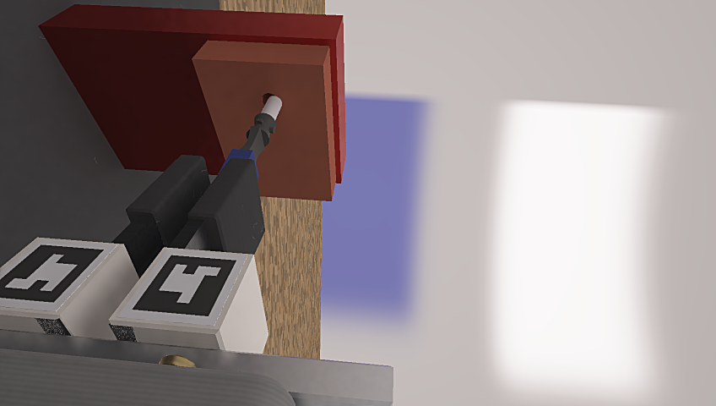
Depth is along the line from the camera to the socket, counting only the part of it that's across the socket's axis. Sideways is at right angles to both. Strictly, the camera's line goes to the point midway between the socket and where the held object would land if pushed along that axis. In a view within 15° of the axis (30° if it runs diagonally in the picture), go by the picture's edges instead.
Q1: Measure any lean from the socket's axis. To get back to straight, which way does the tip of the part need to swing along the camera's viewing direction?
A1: Toward the camera
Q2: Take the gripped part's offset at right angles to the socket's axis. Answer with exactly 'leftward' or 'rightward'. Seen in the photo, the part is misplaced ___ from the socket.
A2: rightward
